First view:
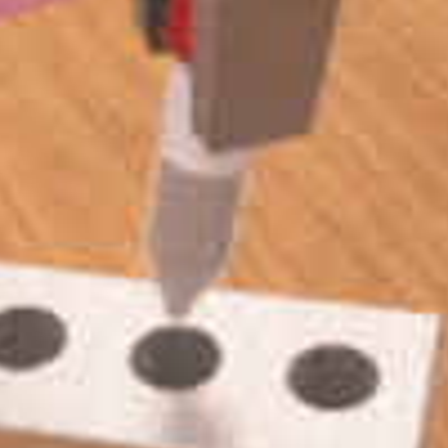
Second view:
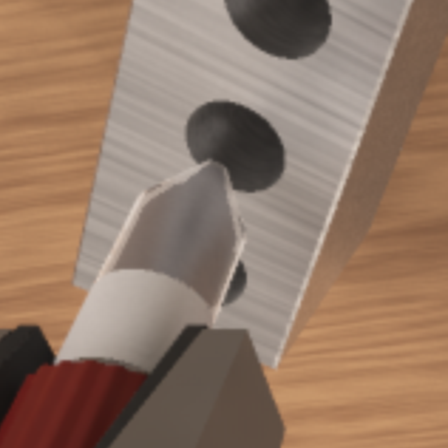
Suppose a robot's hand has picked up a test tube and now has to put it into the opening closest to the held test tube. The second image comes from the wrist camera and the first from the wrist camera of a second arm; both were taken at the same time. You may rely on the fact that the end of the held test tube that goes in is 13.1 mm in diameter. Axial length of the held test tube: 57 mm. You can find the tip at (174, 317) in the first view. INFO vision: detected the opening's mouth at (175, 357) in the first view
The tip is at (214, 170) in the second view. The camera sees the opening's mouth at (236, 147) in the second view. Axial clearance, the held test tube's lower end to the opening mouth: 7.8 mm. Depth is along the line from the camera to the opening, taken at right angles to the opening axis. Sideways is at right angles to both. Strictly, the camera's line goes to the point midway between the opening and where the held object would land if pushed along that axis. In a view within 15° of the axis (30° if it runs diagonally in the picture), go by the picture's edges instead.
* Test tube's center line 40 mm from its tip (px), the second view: (121, 383)
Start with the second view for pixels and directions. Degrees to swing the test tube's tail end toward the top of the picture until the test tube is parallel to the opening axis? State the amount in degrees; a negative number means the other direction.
13
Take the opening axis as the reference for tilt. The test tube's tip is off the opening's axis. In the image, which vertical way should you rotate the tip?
Down
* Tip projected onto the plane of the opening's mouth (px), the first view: (175, 356)
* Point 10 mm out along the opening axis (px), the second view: (205, 176)
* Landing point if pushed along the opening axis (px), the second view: (237, 148)
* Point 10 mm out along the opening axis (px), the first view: (174, 307)
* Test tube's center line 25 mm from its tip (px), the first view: (202, 169)
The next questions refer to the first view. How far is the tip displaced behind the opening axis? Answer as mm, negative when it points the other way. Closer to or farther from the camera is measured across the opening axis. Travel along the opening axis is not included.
0
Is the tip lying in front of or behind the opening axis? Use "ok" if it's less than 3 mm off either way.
ok
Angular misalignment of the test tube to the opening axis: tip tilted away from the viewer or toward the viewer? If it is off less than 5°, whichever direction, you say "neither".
Toward
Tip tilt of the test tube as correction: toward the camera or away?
As correction, the tip should be tilted 8° away from the camera.
